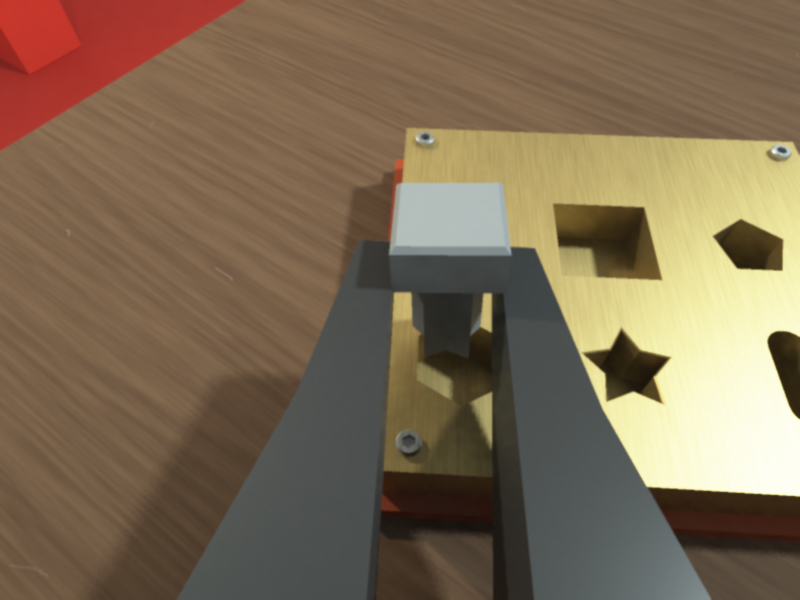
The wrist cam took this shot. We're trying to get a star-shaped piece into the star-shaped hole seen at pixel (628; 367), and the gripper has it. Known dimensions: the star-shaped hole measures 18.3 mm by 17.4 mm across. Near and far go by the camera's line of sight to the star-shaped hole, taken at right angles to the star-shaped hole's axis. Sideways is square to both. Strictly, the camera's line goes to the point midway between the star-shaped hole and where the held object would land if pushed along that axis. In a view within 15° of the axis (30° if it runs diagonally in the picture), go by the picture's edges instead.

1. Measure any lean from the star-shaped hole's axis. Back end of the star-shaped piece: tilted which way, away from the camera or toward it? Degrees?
Away from the camera, 8°
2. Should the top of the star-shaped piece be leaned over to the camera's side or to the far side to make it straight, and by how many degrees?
To the camera's side, 8 degrees.
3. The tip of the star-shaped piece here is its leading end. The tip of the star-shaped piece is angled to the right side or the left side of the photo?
It is angled to the right side.
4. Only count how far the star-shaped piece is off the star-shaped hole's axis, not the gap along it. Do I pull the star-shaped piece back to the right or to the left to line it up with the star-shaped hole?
right
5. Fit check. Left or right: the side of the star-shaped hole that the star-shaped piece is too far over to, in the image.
Left
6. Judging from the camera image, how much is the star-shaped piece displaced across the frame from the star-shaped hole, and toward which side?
37.2 mm toward the left
